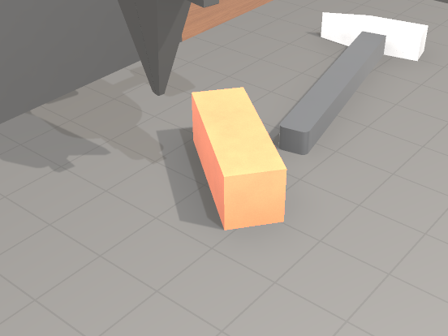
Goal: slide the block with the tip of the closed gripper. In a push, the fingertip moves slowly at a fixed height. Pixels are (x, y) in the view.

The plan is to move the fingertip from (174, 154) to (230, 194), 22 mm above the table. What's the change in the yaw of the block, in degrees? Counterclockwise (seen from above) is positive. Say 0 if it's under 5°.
11
